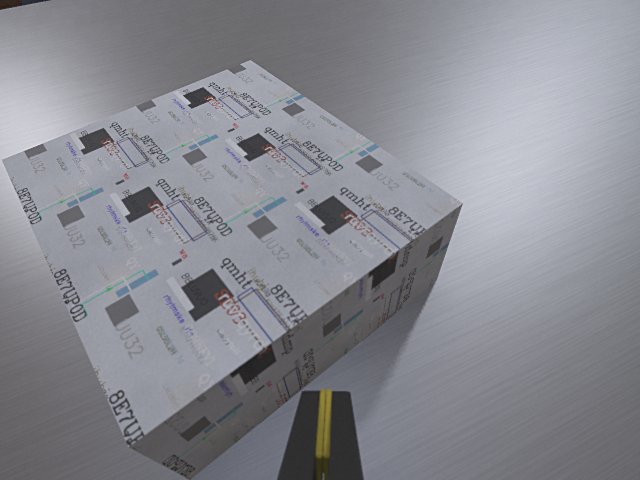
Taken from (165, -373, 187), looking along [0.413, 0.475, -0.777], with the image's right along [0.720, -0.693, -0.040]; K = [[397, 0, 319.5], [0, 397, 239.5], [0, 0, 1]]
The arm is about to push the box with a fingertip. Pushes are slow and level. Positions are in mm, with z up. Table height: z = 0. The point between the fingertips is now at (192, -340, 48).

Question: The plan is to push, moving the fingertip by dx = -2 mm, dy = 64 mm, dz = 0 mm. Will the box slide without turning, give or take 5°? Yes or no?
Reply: No

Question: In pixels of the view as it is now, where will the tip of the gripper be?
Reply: (214, 290)
